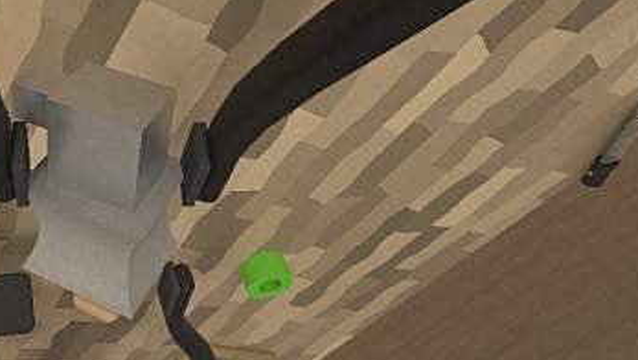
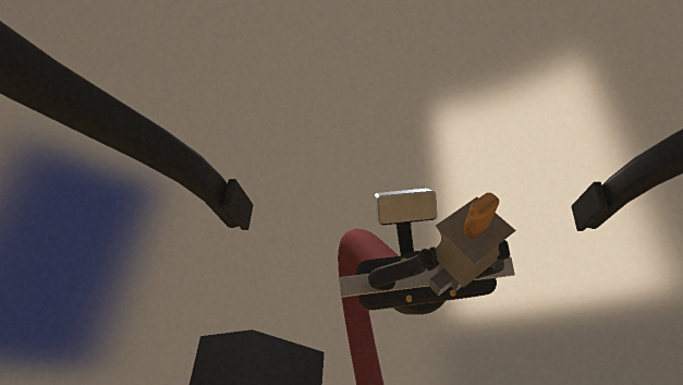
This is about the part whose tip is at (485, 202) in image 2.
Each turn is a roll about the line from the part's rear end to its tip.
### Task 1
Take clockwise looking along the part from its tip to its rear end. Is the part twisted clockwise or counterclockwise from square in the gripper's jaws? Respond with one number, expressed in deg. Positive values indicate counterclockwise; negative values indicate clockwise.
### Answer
+30.7

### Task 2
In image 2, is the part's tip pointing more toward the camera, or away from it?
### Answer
toward

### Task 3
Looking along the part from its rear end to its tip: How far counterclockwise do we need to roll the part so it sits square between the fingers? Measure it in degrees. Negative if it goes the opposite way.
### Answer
+30.7

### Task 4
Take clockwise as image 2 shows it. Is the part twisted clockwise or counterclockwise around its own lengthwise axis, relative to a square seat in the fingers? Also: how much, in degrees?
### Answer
counterclockwise, 30.7°

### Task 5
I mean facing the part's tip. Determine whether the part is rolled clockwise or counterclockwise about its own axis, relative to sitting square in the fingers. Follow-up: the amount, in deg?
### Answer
counterclockwise, 30.7°
